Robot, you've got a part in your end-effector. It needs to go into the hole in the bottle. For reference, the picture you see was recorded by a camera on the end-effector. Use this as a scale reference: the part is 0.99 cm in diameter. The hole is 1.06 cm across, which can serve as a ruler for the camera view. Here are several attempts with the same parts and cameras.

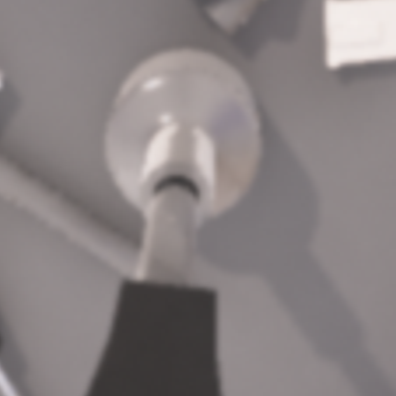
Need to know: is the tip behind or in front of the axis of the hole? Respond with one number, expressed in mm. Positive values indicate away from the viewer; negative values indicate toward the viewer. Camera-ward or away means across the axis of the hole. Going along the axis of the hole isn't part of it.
0.0

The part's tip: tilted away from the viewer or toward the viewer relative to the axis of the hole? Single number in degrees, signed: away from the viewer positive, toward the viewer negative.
0
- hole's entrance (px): (176, 198)
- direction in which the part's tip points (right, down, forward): [0.01, -0.46, 0.89]

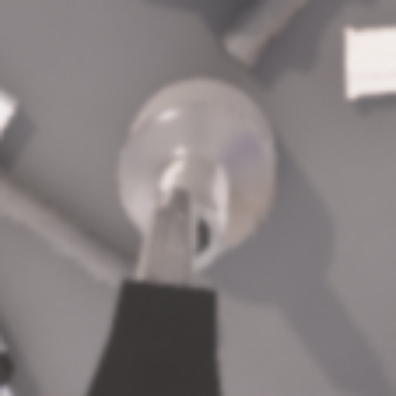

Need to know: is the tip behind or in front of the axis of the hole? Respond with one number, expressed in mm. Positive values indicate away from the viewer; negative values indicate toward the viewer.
-5.4
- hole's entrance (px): (186, 235)
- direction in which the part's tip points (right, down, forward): [0.01, -0.46, 0.89]

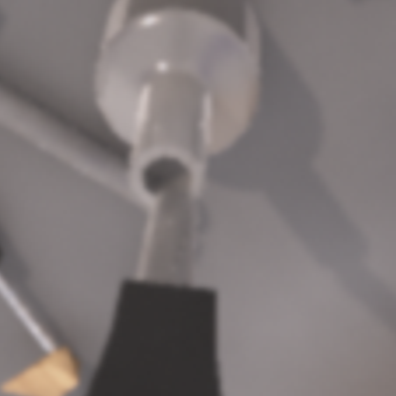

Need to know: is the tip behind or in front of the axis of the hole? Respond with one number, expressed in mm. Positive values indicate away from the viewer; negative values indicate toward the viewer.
5.1

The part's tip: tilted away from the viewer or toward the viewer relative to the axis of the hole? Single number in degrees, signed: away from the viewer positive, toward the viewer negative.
16
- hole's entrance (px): (166, 178)
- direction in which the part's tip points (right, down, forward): [0.01, -0.46, 0.89]

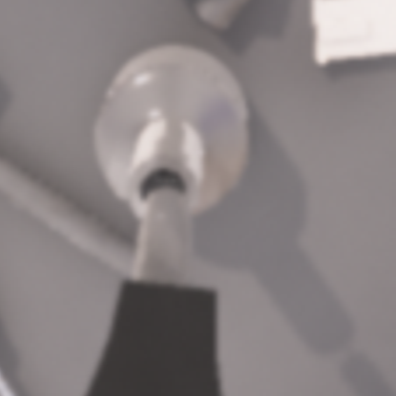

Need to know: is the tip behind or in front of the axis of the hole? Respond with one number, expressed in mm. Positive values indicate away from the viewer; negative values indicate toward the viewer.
0.4

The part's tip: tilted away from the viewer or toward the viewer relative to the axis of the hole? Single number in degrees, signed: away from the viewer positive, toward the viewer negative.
0
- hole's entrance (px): (163, 191)
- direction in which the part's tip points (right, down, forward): [-0.01, -0.46, 0.89]

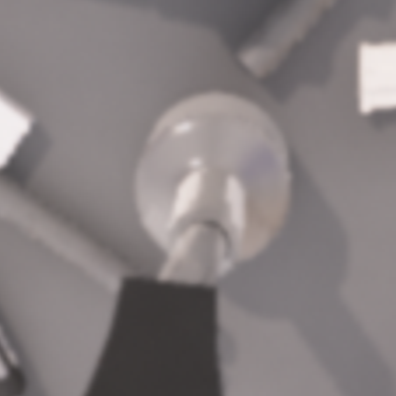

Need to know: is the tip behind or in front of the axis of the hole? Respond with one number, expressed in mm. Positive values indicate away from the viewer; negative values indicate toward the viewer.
0.1

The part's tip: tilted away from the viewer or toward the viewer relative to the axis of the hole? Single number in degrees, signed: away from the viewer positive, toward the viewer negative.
4
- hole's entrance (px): (204, 243)
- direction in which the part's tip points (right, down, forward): [0.12, -0.35, 0.93]
